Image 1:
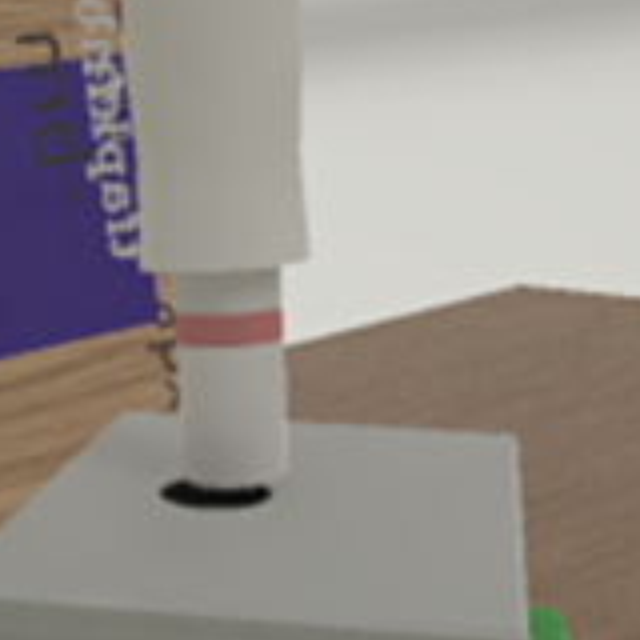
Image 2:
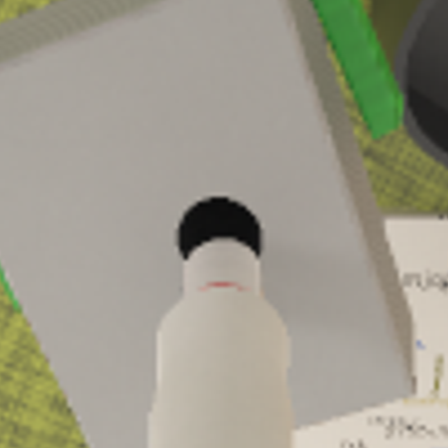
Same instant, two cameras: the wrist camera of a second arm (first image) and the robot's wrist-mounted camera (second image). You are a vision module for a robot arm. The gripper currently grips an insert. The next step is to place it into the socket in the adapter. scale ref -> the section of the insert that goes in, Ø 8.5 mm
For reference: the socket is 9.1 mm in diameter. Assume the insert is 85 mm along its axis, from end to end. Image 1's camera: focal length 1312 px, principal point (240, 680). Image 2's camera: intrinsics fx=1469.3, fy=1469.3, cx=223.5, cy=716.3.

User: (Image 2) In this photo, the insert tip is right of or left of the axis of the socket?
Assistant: Right
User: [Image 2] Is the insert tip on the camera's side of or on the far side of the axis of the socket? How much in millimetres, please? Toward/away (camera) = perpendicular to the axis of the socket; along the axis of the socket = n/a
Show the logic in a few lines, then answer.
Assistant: Image 2: leading end at (222, 275), socket at (219, 239)
Image 1: leading end at (237, 474), socket at (216, 492)
Let g be the gap along the axis, d the offset away from image 2's camera, and s the offset to the right in image 2
s ≈ 1.1 mm
In image 2 it looks 3.6 mm out along the axis: 0.4 g + 0.92 d - 0.01 s = 3.6
In image 1 it looks 1.5 mm out along the axis: 0.95 g + 0.22 d + 0.2 s = 1.5
Solving: g = 0.5 mm, d = 3.7 mm
Answer: Far side, 3.7 mm
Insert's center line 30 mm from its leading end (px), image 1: (214, 72)
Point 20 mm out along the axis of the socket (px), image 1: (218, 229)
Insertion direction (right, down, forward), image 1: [-0.02, 0.90, 0.43]
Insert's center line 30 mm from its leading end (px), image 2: (222, 417)
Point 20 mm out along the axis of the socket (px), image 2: (201, 325)
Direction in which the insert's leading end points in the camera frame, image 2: [0.00, -0.66, 0.75]
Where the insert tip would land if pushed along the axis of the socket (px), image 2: (223, 273)
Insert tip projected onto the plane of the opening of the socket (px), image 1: (236, 480)
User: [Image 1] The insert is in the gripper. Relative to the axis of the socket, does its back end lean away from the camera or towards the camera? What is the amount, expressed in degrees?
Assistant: Away, 3°
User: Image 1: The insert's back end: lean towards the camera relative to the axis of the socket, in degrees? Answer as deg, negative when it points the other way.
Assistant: -3
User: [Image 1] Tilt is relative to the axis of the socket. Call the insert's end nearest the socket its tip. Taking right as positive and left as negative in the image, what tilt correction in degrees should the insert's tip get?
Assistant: -4°
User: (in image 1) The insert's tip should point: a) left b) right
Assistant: a
